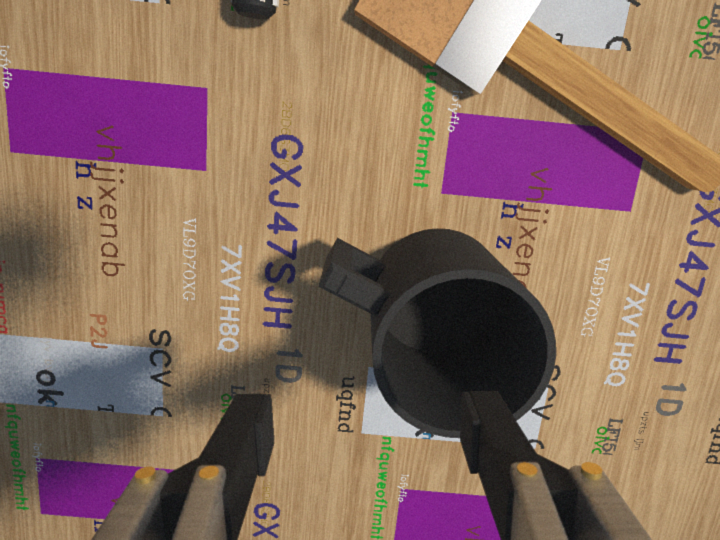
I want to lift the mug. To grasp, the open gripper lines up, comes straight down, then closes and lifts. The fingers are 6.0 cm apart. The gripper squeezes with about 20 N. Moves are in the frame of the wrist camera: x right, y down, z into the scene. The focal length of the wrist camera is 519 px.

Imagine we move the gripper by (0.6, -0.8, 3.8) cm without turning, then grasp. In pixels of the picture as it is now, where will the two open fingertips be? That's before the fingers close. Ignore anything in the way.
(305, 369) and (458, 367)

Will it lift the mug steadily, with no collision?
No
